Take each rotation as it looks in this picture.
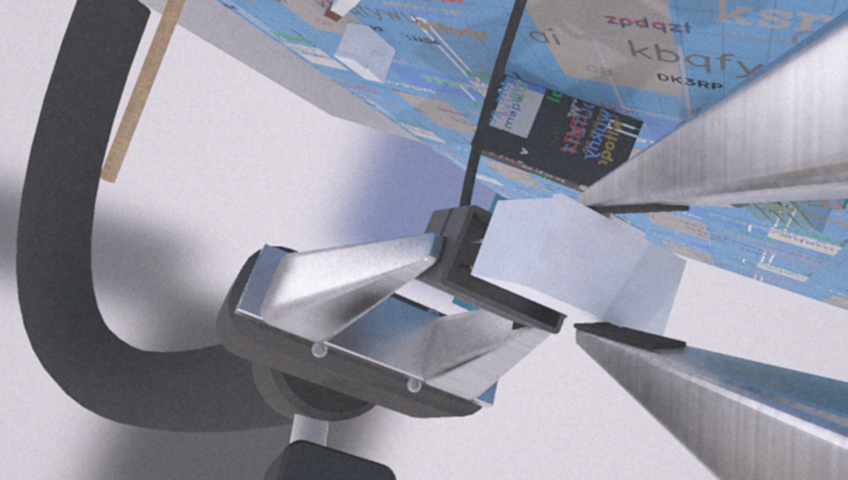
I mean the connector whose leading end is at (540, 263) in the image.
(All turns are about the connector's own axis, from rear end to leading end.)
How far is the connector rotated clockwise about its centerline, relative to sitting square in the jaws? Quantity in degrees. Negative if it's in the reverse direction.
21
